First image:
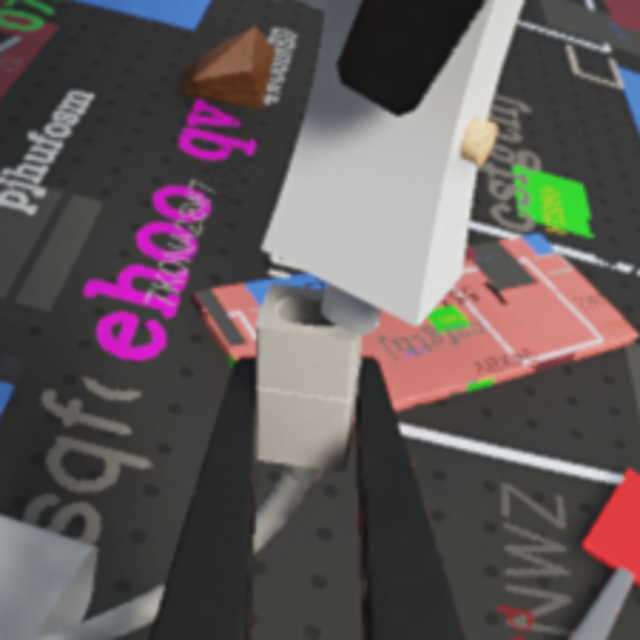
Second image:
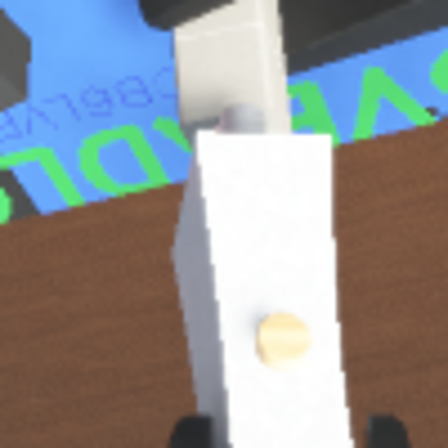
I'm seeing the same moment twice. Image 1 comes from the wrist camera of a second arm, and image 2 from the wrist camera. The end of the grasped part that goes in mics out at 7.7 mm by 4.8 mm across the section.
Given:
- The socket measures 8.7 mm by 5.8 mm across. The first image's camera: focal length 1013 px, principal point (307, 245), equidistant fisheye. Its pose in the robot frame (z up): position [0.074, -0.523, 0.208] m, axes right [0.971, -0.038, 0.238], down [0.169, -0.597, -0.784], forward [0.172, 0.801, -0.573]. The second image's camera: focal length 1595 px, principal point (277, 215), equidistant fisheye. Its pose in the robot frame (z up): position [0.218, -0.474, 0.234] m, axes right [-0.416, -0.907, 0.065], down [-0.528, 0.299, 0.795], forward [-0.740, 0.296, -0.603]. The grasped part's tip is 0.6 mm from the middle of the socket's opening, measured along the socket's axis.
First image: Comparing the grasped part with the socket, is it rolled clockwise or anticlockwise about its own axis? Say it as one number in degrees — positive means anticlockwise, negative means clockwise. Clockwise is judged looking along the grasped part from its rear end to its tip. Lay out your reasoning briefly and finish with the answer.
Across its tip, its midline runs from (324, 305) to (374, 331)
Matched to the socket, that would run from (320, 311) to (378, 324)
So it's rolled about 21° clockwise
Final answer: -21

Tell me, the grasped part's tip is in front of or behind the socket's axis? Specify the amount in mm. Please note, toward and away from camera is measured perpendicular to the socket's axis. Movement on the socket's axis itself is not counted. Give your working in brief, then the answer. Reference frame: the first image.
The first image: tip at (349, 318), socket at (311, 310)
The second image: tip at (240, 124), socket at (238, 143)
Let g be the gap along the axis, d the offset away from the first image's camera, and s the offset to the right in the first image
s ≈ 4.9 mm
In the first image it looks -0.7 mm out along the axis: 0.8 g + 0.6 d - 0.01 s = -0.7
In the second image it looks 0.4 mm across the axis (right is positive): -0.96 d - 0.29 s = 0.4
Solving: g = 0.6 mm, d = -1.9 mm
Final answer: in front, 1.9 mm

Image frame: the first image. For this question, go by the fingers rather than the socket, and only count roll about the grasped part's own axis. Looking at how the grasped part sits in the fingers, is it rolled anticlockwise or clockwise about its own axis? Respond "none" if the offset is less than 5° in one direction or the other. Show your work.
Across its tip, its midline runs from (324, 305) to (374, 331)
Square in the fingers, that would run from (322, 307) to (376, 328)
So it's rolled about 10° clockwise
Final answer: clockwise

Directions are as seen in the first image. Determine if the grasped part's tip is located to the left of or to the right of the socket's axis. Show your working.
Tip at (349, 318), socket at (311, 310)
Gap along the axis ≈ 0.6 mm
Pushed straight in, it lands at (349, 321)
Its miss has a component of 38.2 px to the right
Scale that way ≈ 7.72 px/mm
Offset = 38.2 / 7.72 = 4.9 mm
Final answer: right

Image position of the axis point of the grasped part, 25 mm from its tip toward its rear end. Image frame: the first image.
(389, 151)

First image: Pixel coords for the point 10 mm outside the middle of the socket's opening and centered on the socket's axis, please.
(314, 246)

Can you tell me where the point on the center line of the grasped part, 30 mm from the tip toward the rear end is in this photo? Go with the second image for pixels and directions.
(266, 385)

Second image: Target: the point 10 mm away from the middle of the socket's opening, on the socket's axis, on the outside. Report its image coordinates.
(246, 229)

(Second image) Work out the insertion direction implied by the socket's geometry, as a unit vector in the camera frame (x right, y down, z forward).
[-0.10, -0.90, 0.42]

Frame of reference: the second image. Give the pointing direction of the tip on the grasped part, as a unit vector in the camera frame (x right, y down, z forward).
[-0.09, -0.84, 0.54]

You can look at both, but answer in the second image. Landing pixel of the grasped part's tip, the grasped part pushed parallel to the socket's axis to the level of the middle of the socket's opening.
(239, 119)
